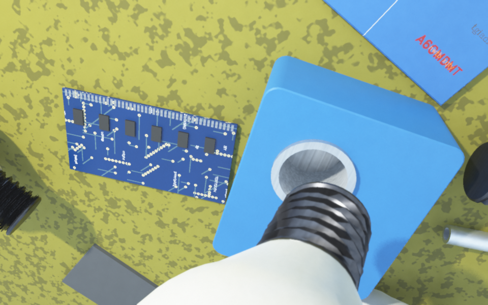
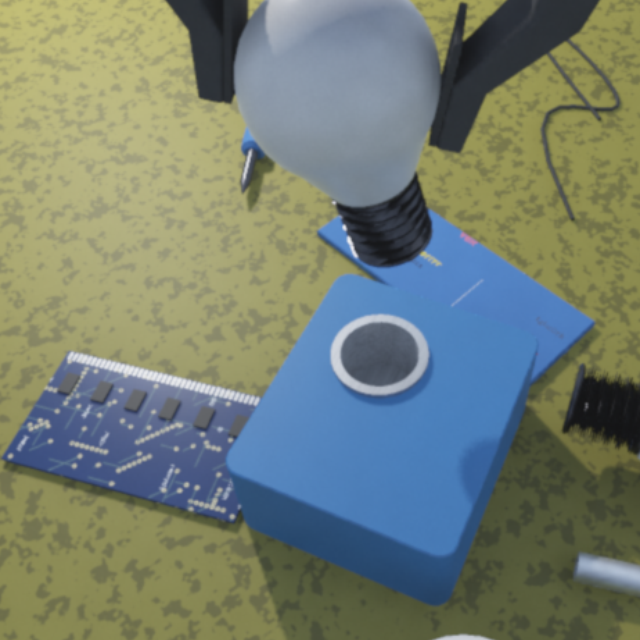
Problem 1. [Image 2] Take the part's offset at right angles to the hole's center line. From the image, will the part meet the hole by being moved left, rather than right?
Yes

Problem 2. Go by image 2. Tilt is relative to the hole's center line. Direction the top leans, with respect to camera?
Away from the camera.

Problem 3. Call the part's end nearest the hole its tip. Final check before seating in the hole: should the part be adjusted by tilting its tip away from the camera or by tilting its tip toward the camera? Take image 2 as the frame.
It should be adjusted by tilting its tip 3° away from the camera.

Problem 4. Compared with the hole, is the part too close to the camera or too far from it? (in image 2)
Too far

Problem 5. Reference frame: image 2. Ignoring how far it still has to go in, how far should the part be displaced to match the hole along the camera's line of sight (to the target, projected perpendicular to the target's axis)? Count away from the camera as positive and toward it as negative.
-13.3 mm

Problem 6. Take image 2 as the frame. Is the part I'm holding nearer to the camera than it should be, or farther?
It's farther than it should be.

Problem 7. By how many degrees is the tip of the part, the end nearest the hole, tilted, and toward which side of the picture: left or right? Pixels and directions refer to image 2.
14° to the right

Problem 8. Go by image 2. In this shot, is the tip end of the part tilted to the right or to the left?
It's tilted to the right.

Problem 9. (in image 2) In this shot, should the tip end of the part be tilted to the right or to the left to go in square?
It should be tilted to the left.
